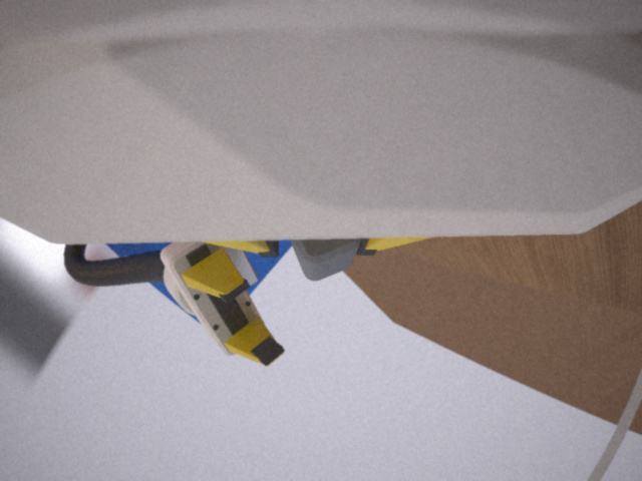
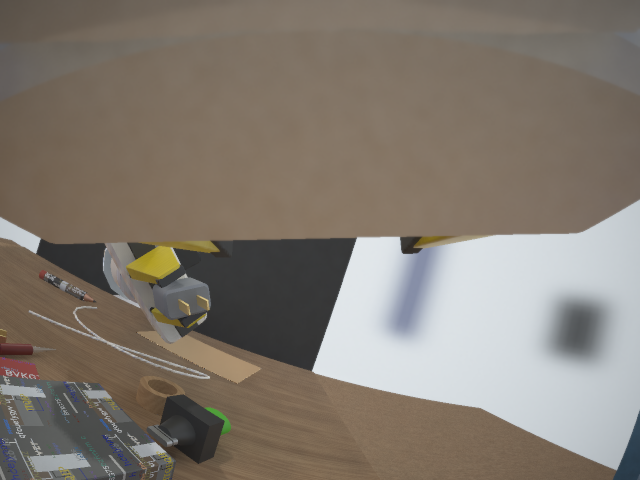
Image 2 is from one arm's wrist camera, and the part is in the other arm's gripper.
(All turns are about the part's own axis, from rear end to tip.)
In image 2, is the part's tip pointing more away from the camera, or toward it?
toward

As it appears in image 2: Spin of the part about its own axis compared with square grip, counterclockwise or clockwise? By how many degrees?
clockwise, 21.4°
